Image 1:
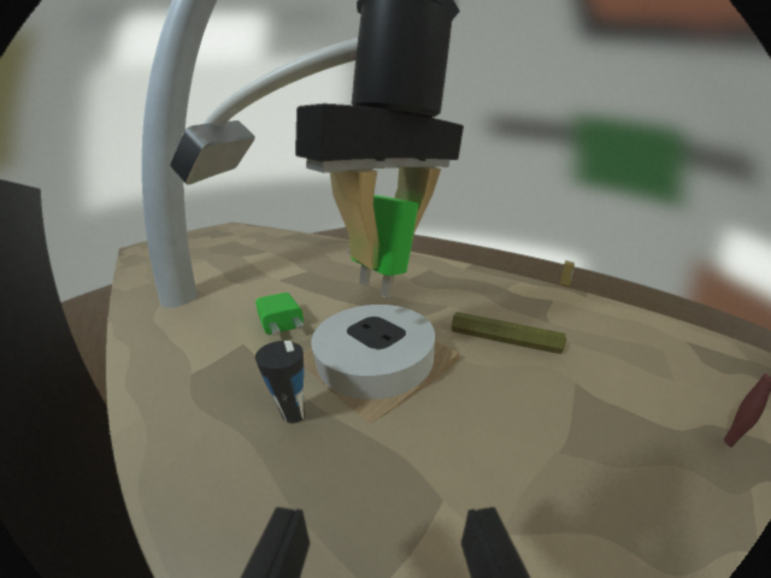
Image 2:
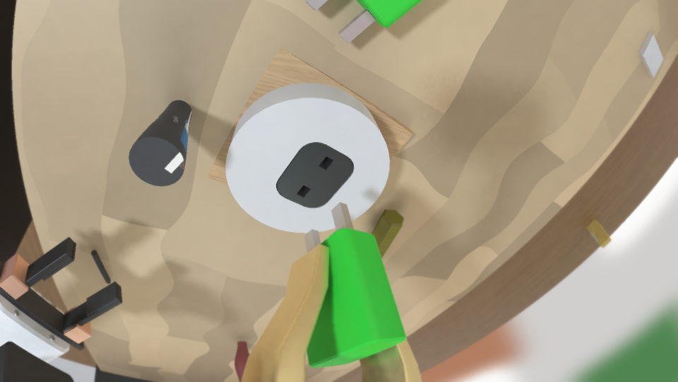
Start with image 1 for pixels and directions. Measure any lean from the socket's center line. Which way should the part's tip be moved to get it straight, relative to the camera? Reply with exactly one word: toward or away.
away
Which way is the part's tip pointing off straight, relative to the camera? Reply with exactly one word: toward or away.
toward
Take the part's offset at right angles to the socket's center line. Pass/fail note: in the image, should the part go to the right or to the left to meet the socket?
To the left
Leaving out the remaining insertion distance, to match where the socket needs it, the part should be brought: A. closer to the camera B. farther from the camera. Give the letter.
A
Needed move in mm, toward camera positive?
2.2 mm
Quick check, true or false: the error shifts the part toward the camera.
False
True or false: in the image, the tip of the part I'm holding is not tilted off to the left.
False
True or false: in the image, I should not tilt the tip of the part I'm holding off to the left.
True
